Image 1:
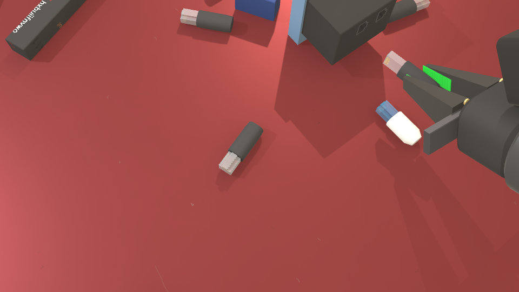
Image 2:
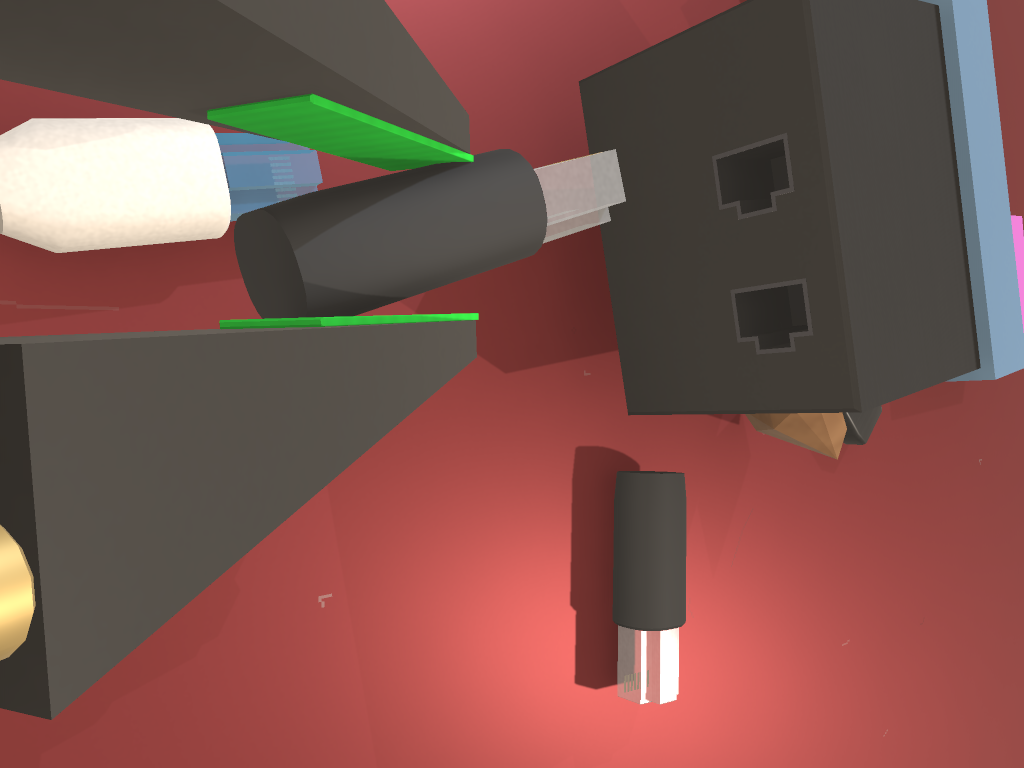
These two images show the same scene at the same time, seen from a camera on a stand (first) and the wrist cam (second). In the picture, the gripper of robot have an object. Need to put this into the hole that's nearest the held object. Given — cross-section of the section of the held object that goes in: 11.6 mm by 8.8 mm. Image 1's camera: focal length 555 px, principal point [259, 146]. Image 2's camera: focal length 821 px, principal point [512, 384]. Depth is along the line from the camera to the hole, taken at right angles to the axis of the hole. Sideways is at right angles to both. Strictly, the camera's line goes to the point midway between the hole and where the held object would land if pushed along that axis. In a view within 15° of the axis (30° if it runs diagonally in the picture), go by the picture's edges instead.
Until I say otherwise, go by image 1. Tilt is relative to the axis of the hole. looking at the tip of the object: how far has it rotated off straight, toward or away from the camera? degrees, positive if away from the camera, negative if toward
-6.0°
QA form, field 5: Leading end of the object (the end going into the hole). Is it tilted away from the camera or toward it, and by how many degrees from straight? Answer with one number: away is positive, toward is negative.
-6.0°
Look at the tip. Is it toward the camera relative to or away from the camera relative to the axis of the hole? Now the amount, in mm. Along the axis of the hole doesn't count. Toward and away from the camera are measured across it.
Away, 2.5 mm
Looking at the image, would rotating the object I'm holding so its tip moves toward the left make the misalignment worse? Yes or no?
Yes
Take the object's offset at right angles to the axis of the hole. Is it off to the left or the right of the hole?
left
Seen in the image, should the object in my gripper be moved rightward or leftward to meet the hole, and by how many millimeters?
Rightward, 1.5 mm
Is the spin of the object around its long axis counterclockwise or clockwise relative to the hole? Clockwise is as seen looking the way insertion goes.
Clockwise
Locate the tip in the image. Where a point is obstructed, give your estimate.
[387, 56]
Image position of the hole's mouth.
[361, 28]
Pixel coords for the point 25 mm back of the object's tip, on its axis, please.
[412, 75]
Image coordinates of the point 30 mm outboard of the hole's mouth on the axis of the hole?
[386, 53]
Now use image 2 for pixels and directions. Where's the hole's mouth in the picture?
[751, 173]
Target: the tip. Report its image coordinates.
[590, 181]
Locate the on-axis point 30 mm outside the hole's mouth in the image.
[616, 175]
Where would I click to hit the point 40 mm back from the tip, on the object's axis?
[328, 255]
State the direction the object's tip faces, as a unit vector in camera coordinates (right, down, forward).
[0.74, -0.34, 0.58]
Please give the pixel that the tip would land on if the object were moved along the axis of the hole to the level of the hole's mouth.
[736, 177]
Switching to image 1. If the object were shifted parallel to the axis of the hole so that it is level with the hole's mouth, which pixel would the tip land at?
[360, 30]
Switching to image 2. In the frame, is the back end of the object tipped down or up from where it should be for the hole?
down
